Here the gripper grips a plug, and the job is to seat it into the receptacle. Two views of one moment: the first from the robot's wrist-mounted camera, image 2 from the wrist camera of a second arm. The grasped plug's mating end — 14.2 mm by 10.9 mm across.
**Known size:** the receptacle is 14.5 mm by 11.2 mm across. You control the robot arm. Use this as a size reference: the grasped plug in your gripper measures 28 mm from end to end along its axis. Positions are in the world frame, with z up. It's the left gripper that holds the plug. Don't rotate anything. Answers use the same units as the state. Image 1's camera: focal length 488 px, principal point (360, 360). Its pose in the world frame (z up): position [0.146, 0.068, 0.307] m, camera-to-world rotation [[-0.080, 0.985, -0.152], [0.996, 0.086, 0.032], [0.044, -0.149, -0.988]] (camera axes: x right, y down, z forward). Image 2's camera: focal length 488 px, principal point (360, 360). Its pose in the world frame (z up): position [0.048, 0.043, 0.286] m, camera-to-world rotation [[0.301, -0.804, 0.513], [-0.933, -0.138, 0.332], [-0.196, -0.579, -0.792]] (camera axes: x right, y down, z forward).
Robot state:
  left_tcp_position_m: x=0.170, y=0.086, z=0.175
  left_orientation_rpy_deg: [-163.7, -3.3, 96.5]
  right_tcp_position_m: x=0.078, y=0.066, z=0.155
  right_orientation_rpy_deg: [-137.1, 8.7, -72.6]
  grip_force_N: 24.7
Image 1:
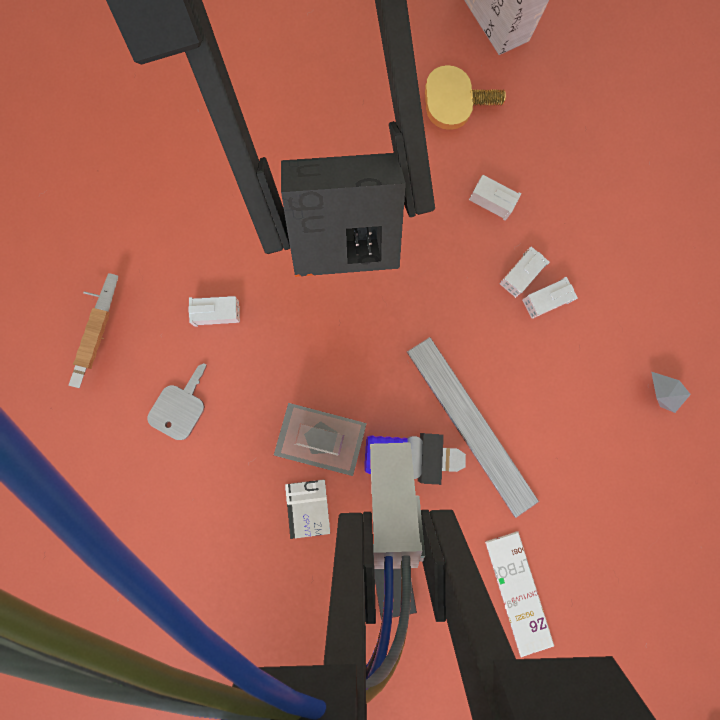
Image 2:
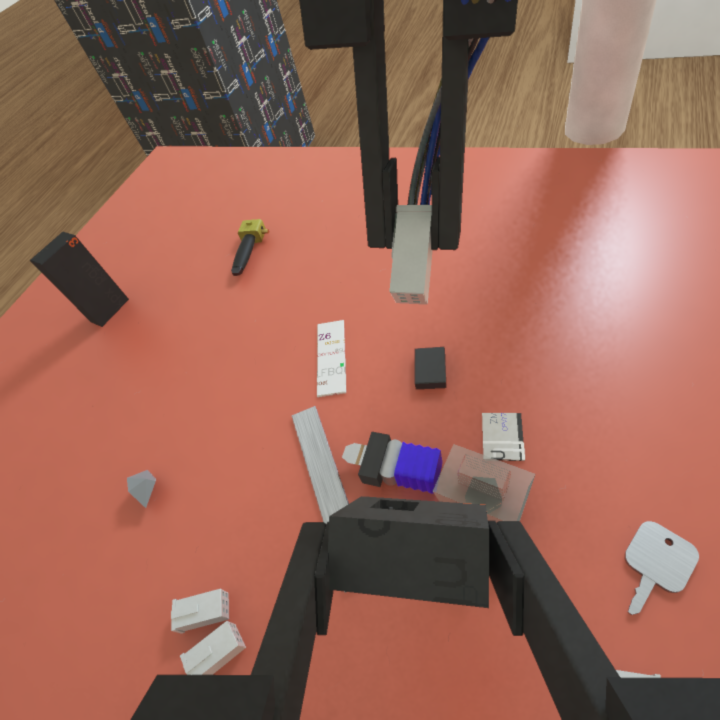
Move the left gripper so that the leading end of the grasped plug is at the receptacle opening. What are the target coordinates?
x=0.106, y=0.074, z=0.166
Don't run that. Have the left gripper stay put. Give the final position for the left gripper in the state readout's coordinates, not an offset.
x=0.170, y=0.086, z=0.175
